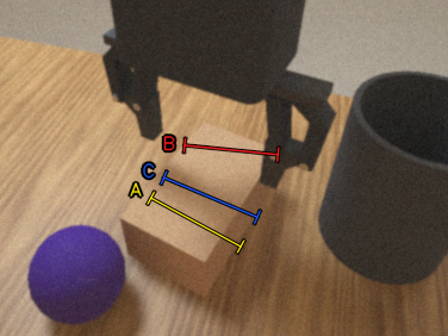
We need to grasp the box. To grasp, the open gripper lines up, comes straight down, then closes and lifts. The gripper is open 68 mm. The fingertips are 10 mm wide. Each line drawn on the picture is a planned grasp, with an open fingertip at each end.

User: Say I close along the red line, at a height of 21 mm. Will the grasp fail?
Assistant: Yes
